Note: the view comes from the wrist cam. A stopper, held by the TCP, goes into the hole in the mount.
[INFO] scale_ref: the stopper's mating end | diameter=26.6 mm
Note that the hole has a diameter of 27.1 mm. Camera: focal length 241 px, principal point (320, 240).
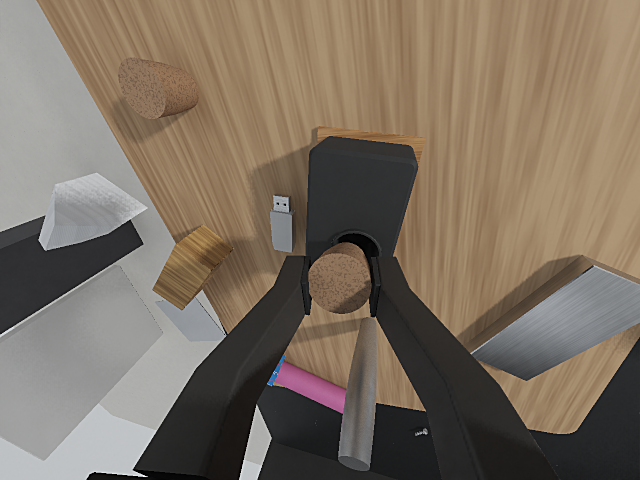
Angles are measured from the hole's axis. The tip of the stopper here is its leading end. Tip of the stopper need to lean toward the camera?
Yes

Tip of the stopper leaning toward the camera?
No

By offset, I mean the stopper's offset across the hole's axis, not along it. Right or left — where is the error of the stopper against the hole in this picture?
Left

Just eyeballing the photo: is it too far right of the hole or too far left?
It's too far left.
